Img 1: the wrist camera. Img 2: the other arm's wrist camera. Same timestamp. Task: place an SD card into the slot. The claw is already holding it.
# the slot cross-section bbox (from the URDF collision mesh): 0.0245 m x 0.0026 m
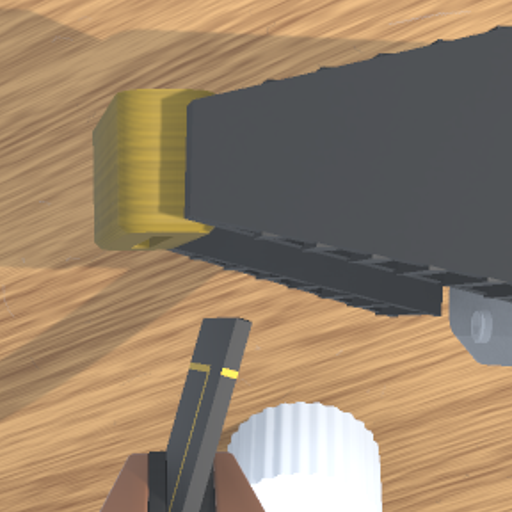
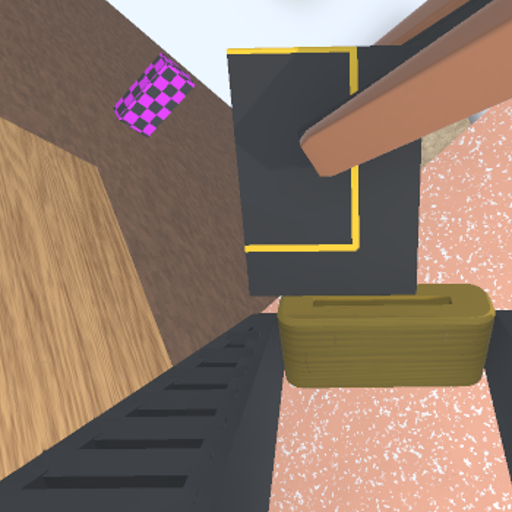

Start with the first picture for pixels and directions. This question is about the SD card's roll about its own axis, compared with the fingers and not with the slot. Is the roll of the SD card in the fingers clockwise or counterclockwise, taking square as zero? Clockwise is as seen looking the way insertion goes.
Clockwise
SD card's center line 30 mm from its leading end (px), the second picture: (326, 65)
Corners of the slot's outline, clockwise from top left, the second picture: (313, 297), (450, 295), (452, 304), (312, 306)
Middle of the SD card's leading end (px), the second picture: (333, 293)
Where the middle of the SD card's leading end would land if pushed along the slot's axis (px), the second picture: (335, 343)
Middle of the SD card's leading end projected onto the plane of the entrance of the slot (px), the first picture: (225, 246)
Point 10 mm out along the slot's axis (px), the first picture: (152, 321)
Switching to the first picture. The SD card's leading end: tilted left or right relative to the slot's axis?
Right
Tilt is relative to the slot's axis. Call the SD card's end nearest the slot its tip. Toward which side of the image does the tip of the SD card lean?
Right
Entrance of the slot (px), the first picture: (151, 242)
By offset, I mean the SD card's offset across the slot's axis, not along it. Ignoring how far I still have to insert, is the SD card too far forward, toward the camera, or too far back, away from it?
It's too far back.
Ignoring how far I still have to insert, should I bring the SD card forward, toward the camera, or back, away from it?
I should bring it forward.
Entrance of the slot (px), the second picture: (382, 300)
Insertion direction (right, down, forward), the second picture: [0.01, 0.80, 0.60]
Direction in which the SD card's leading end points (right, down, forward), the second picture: [0.01, 0.94, 0.35]
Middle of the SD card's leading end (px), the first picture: (226, 319)
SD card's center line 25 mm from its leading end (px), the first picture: (176, 497)
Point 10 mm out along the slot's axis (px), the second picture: (383, 252)
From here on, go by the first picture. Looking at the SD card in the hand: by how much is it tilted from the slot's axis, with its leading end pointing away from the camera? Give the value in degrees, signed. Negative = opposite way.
3
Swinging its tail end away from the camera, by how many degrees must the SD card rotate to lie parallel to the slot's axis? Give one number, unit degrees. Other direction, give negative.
3
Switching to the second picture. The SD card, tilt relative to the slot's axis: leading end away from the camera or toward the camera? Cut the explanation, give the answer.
Toward
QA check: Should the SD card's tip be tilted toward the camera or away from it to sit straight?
The tip should be tilted 16° away from the camera.
